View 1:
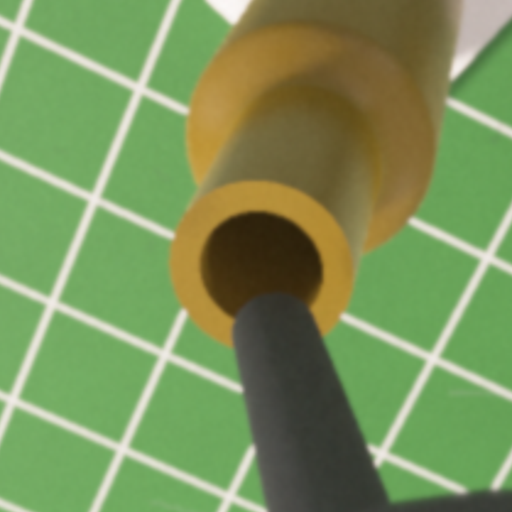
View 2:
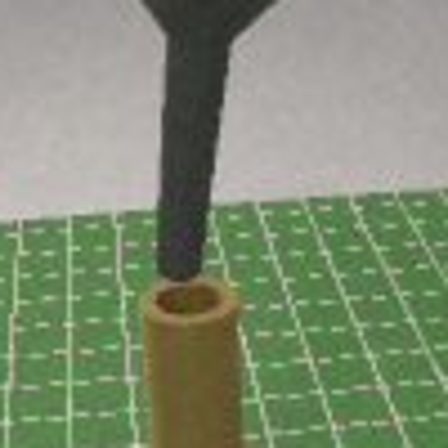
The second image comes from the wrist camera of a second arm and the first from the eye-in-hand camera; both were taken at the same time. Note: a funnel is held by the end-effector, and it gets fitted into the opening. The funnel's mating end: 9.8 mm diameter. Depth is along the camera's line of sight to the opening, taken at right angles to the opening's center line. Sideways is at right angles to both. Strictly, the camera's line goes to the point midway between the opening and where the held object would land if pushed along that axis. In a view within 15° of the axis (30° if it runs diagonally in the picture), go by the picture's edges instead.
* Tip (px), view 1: [274, 332]
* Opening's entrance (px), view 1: [261, 270]
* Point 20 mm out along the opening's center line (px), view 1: [227, 357]
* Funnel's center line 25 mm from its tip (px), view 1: [314, 463]
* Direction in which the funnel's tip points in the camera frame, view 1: [-0.22, -0.50, 0.84]
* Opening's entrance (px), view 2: [188, 299]
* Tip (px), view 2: [178, 267]
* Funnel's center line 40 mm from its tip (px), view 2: [197, 62]
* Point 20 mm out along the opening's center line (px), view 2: [183, 192]
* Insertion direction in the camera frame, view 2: [-0.03, 0.88, 0.47]
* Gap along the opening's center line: 8.0 mm
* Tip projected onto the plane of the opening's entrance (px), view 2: [180, 308]
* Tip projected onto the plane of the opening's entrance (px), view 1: [286, 299]
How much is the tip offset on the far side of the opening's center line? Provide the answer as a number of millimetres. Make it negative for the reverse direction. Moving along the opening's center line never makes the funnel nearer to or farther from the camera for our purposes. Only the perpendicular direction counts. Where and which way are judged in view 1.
1.9
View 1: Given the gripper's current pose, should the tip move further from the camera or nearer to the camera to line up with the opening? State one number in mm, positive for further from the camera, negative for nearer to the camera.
-1.9
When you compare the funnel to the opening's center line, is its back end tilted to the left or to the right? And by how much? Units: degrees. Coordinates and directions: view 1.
Right, 14.6°
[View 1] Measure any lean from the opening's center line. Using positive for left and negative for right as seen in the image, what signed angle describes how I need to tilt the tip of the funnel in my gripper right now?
-14.6°
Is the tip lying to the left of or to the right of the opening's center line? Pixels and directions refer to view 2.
Left
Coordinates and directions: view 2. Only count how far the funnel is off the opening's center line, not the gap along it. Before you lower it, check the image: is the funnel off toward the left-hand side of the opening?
Yes
